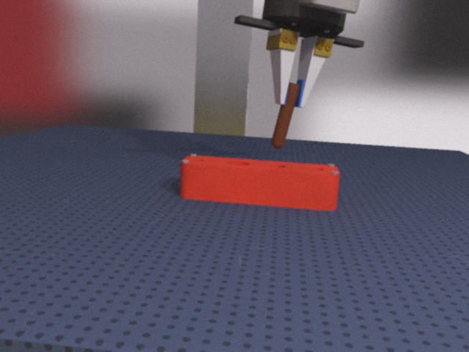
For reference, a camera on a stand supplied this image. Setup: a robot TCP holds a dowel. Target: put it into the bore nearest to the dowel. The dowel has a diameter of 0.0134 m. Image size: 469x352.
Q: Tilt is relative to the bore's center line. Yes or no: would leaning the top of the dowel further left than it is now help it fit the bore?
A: yes

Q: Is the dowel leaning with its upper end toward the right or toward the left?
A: Its upper end is leaning toward the right.

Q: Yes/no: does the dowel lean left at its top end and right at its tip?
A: no

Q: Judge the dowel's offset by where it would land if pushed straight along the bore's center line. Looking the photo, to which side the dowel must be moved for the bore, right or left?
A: Right

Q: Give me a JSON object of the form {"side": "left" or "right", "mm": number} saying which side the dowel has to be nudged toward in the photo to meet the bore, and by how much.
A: {"side": "right", "mm": 2.8}
